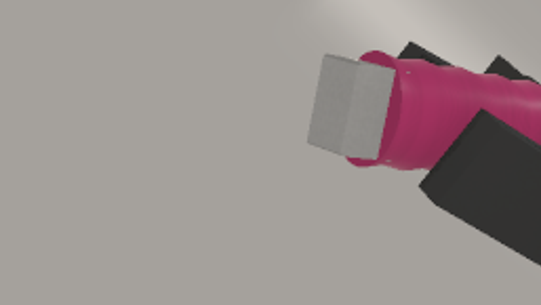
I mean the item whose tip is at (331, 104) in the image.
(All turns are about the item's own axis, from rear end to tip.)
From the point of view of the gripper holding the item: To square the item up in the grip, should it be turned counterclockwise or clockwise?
Counterclockwise
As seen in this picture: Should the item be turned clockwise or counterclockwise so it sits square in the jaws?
Clockwise
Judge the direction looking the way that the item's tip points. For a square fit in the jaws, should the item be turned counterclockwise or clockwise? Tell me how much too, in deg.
22 degrees counterclockwise
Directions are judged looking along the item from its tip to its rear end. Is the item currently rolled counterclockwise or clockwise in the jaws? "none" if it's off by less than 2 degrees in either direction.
Counterclockwise
